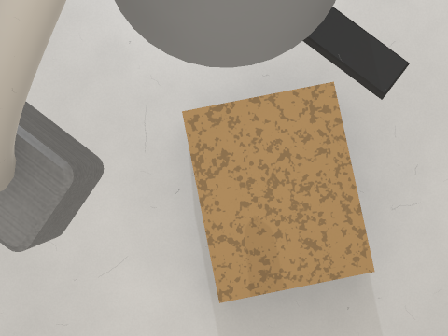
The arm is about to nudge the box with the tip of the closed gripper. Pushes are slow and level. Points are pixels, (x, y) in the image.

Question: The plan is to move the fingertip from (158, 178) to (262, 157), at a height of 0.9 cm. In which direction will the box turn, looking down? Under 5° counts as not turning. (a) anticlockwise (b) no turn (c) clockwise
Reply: c
